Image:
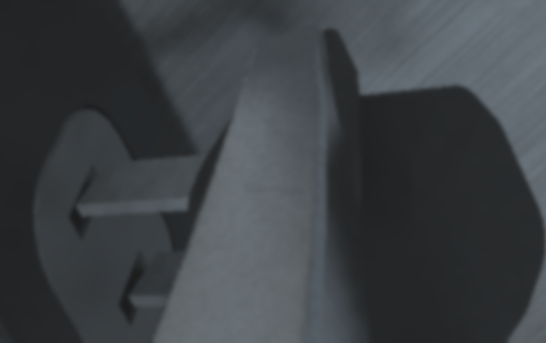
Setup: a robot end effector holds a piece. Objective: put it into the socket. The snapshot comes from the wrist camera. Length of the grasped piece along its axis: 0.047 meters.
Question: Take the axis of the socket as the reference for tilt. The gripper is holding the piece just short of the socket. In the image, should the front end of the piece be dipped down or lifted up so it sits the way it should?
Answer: down

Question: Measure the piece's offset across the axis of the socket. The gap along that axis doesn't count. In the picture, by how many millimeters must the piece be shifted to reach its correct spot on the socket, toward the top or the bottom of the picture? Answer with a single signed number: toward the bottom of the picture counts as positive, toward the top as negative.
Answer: +1 mm

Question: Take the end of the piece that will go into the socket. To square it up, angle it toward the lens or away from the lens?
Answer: Toward the lens

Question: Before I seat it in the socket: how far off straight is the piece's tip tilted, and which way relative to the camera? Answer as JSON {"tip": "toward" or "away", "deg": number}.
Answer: {"tip": "away", "deg": 12}

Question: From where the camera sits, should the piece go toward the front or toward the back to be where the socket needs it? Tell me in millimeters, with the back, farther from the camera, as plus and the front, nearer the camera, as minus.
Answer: +2 mm

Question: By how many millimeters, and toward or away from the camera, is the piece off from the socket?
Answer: 2 mm toward the camera.
